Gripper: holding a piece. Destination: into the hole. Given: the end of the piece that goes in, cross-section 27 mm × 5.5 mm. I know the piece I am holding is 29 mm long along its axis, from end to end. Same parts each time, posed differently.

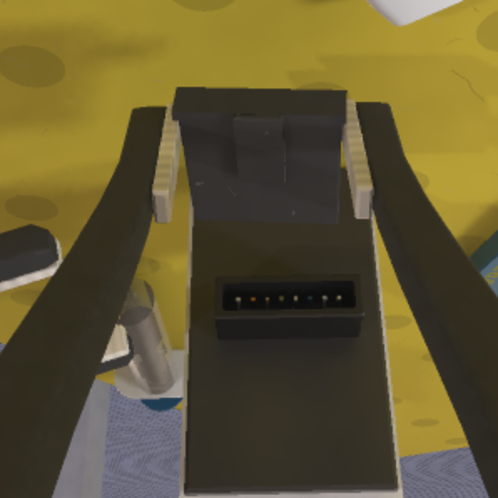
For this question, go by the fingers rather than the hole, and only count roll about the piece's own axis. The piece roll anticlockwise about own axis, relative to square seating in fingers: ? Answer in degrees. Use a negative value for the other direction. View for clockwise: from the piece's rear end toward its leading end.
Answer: -5
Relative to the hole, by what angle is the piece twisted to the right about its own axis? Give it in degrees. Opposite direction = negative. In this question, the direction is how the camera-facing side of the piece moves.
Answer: -5
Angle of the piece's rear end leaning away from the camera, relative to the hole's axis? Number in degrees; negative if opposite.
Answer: 10
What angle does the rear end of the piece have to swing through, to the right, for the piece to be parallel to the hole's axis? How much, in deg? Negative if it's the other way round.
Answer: 2
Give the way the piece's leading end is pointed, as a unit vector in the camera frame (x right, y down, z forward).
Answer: [0.04, 0.69, 0.72]

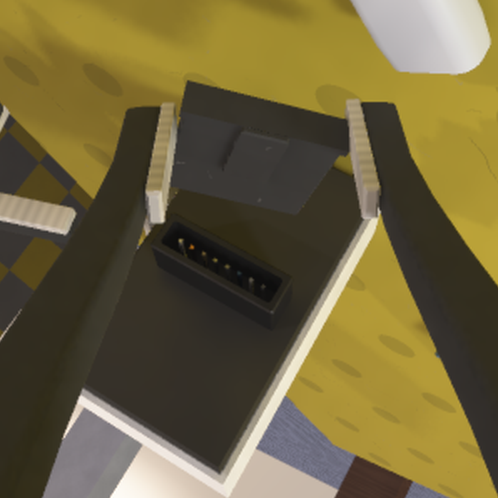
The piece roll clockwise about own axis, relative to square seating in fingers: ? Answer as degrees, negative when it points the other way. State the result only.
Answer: 9
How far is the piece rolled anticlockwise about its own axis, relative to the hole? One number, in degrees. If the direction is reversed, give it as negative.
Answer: 22
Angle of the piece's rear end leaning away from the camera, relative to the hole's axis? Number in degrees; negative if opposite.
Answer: -3
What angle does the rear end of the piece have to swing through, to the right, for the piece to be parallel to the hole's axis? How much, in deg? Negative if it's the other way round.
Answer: -14
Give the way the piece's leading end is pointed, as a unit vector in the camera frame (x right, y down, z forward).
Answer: [-0.24, 0.47, 0.85]

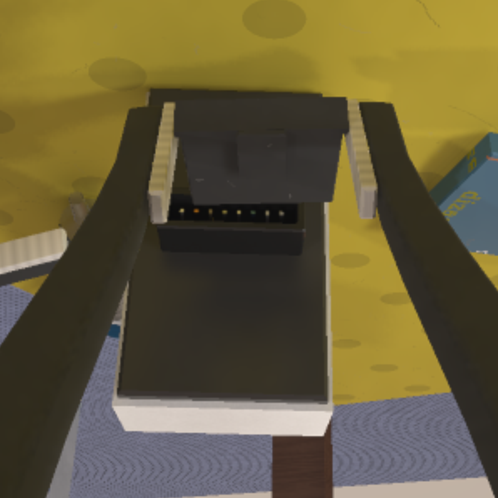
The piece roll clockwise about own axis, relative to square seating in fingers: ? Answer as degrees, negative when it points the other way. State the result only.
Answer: 0
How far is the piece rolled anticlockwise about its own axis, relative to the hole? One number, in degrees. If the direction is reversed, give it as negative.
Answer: 2
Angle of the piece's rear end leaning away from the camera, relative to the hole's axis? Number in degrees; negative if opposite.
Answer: -2
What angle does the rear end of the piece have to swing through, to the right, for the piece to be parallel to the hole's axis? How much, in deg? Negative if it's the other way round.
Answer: 2
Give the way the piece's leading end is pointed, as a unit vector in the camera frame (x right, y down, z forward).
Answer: [0.01, 0.50, 0.87]

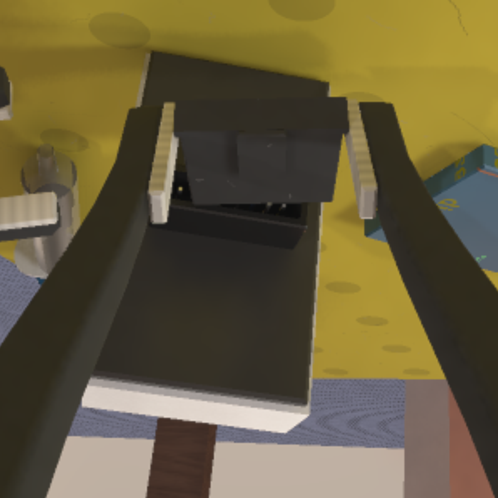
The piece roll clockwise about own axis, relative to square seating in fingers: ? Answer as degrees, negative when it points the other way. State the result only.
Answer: 0
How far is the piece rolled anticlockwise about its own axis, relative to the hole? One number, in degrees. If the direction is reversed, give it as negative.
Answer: 6
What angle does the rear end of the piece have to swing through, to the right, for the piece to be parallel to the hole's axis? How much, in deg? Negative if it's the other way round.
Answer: 11
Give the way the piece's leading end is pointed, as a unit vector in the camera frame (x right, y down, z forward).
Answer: [0.01, 0.50, 0.87]

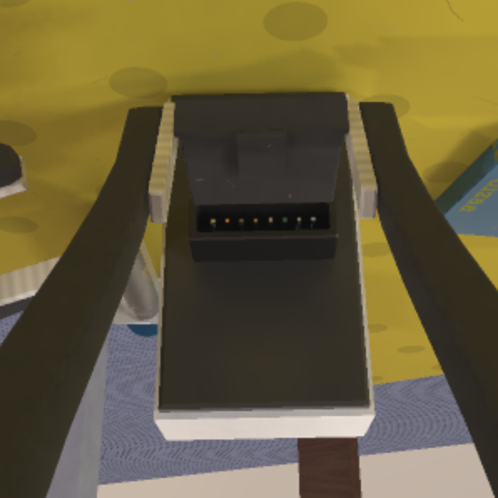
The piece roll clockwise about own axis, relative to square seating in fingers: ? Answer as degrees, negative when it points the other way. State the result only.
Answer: 0
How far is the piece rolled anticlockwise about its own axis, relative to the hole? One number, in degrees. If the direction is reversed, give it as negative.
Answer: 0
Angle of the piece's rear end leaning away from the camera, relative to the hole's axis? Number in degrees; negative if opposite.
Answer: 0
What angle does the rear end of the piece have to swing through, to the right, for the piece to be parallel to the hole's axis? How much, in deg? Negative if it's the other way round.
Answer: 0
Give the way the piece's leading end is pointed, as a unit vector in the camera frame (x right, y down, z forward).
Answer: [0.01, 0.50, 0.87]

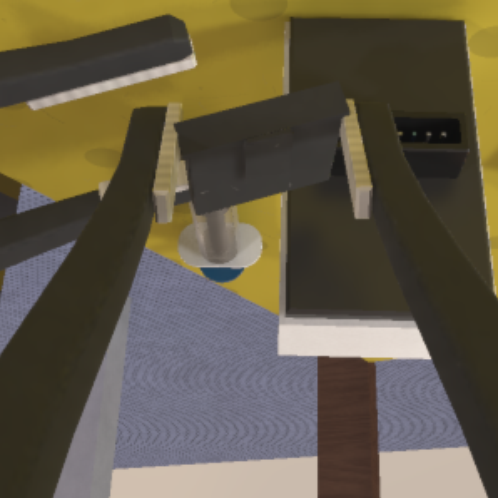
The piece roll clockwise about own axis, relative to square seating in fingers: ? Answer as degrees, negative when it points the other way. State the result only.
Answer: -16
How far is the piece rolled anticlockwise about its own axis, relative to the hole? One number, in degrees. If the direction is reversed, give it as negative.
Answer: 18
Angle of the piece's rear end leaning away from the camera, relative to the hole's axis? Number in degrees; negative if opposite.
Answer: -3
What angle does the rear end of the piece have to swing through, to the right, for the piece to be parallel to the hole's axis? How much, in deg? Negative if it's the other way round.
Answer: -2
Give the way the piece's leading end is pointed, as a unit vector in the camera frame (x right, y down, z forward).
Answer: [-0.02, 0.45, 0.90]
